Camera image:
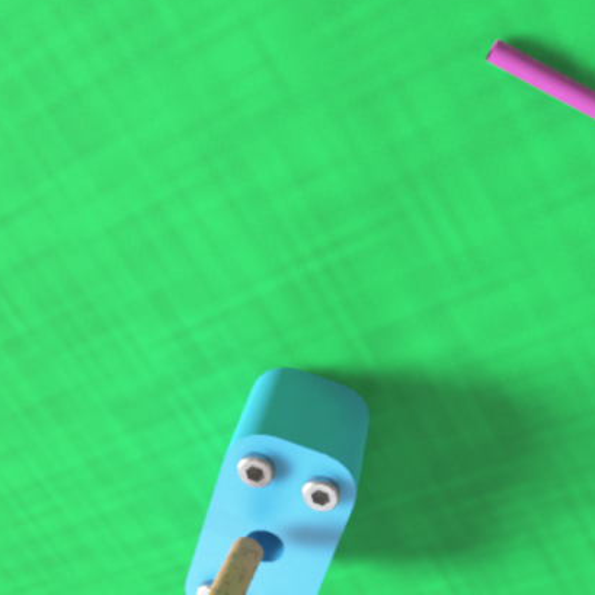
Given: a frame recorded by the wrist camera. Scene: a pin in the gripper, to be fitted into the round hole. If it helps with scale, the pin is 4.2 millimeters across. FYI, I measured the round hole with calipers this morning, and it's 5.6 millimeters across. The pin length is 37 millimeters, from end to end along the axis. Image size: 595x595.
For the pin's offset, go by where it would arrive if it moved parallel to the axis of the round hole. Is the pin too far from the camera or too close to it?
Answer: Too close to the camera, by 2 mm.
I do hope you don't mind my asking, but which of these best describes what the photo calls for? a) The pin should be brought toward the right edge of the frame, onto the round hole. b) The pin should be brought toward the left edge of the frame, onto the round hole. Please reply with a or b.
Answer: a
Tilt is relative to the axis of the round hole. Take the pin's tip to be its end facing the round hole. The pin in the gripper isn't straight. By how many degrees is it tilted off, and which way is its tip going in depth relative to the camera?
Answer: 3°, tip away from the camera
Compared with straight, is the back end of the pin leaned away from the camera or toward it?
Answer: Toward the camera
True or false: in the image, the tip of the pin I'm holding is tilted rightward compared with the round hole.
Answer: True
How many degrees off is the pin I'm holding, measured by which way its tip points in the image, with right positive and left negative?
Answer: 6°
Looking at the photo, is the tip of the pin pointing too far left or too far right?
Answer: It's pointing too far right.
